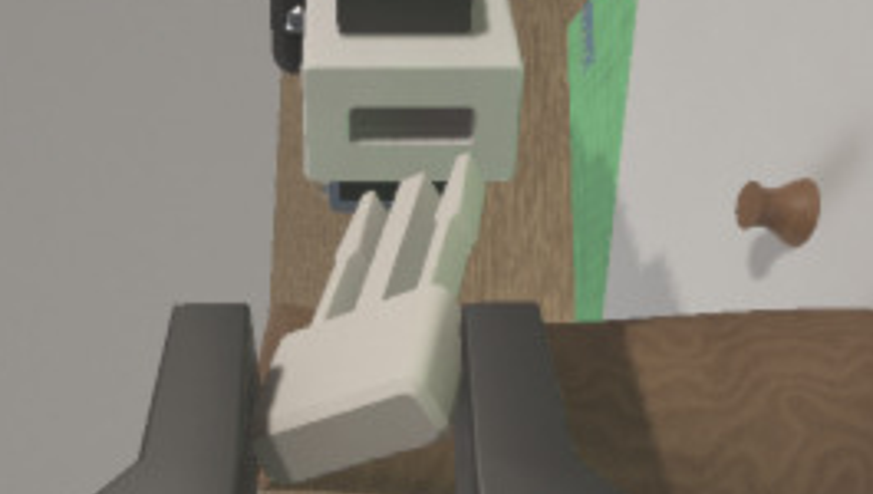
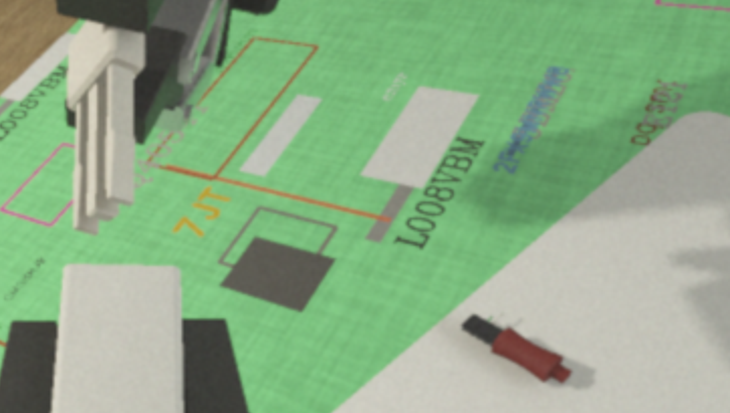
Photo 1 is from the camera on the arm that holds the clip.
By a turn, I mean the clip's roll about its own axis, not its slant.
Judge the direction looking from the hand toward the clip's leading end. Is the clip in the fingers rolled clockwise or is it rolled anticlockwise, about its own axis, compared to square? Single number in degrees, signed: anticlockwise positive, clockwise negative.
30
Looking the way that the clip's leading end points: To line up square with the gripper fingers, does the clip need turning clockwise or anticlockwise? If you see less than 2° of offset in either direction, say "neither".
Clockwise
